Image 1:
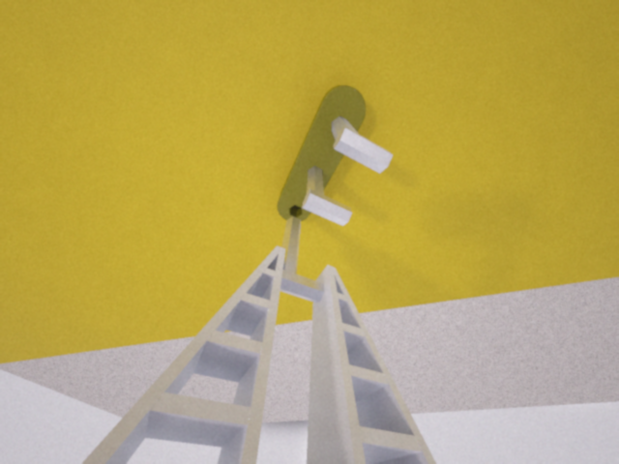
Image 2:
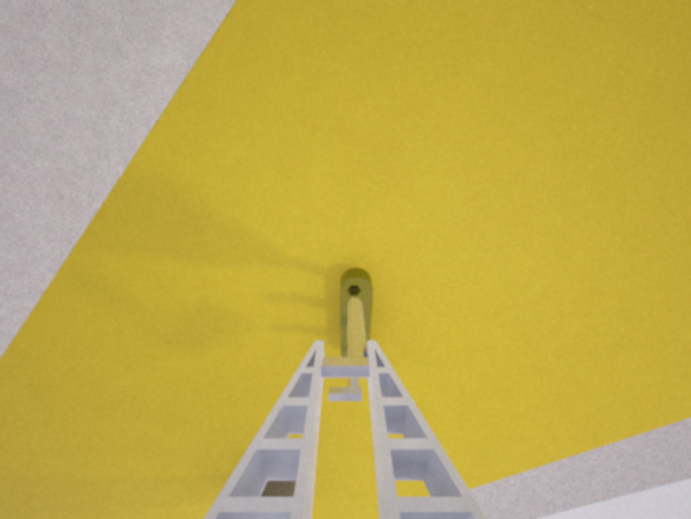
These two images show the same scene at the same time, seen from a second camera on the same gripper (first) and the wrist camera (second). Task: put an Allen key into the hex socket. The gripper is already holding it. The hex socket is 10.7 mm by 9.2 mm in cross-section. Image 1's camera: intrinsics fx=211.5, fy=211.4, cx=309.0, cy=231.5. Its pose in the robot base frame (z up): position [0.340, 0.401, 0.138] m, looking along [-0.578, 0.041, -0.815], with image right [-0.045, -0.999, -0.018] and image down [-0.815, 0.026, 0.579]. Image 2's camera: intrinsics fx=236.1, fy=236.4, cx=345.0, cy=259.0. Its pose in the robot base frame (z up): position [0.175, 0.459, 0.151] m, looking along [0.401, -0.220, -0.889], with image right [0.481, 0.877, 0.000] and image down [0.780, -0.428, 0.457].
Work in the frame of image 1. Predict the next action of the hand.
It's lined up and straight, so slide it straight in.
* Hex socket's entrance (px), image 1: (295, 211)
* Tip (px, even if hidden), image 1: (294, 222)
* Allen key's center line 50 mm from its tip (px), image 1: (285, 279)
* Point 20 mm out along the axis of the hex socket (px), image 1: (293, 227)
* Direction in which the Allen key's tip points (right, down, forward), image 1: [0.02, -0.57, 0.82]
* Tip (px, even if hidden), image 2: (354, 302)
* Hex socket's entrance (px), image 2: (354, 290)
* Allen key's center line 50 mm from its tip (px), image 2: (358, 365)
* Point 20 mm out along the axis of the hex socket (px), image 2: (355, 307)
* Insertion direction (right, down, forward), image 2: [0.00, -0.46, 0.89]
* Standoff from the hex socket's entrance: 14.3 mm
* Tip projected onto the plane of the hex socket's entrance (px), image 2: (354, 290)
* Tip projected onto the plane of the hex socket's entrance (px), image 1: (295, 211)
